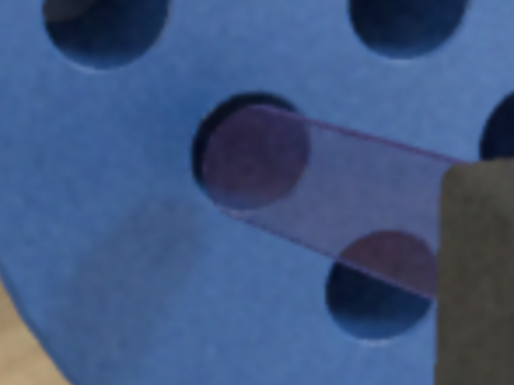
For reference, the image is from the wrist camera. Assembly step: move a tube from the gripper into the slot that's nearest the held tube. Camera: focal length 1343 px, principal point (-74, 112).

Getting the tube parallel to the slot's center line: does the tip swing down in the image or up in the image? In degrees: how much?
4° up
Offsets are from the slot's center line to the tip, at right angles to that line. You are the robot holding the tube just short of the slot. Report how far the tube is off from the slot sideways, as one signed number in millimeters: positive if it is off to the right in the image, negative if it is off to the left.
-3.6 mm
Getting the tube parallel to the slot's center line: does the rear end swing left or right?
Left
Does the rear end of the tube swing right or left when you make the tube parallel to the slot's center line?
Left
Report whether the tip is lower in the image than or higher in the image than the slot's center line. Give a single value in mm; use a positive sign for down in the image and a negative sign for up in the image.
-1.9
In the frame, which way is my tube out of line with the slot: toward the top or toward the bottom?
top
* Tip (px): (247, 160)
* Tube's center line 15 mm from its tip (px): (337, 191)
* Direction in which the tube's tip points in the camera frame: [-0.40, -0.18, 0.90]
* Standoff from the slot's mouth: 8.5 mm
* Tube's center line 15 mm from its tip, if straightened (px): (298, 205)
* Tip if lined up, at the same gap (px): (277, 175)
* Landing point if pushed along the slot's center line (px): (222, 139)
